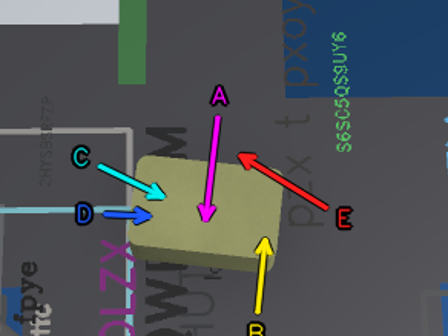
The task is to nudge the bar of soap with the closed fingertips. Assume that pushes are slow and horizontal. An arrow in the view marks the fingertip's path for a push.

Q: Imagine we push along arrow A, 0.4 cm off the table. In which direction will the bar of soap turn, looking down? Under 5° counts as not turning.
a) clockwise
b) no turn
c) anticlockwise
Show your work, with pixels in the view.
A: The push goes from (217, 117) to (205, 219).
In the view, it goes mostly down.
The center of mass is at (206, 214). Projected to the push's height, it's at (205, 220).
The push's line passes through the center of mass.
Pushing down, through the center of mass, slides it with almost no turn.
Answer: b
